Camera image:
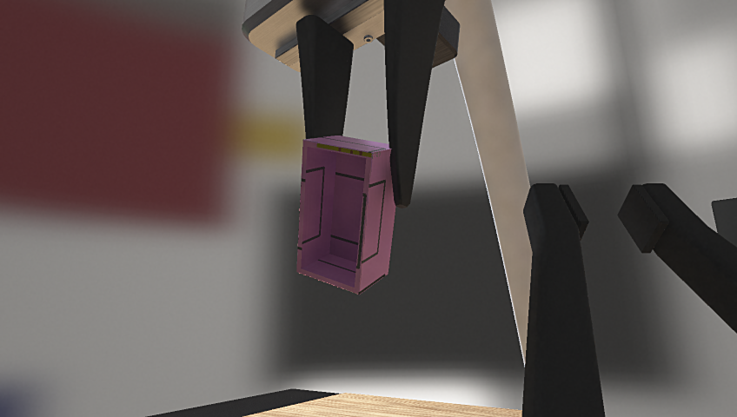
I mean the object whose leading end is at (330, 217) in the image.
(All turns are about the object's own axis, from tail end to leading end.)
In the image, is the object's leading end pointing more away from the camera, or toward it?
Toward

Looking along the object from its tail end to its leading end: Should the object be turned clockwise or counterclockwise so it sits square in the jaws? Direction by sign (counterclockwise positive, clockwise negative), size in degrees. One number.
-25
